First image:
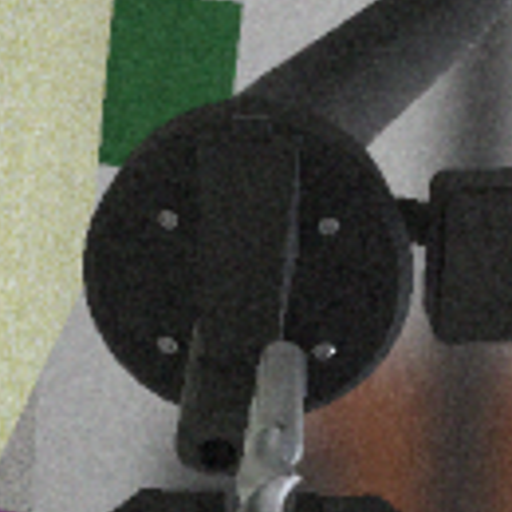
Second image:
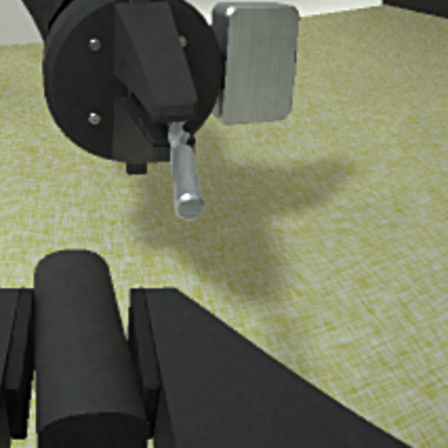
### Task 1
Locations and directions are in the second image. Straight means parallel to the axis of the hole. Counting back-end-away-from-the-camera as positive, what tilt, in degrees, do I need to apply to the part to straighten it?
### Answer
-6 degrees
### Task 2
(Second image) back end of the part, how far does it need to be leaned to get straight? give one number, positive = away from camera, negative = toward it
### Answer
-6°
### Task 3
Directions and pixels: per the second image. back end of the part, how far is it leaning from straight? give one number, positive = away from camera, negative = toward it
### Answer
+6°
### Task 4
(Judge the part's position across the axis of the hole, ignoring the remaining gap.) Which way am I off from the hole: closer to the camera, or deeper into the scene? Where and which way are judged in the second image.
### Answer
Closer to the camera.
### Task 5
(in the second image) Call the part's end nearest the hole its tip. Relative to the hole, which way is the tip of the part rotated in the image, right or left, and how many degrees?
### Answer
Left, 11 degrees
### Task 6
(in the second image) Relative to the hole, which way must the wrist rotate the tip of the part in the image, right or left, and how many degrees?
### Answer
Right, 11 degrees
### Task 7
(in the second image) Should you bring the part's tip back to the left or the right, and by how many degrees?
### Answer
The right, 11°
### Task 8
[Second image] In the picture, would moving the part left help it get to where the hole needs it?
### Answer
Yes
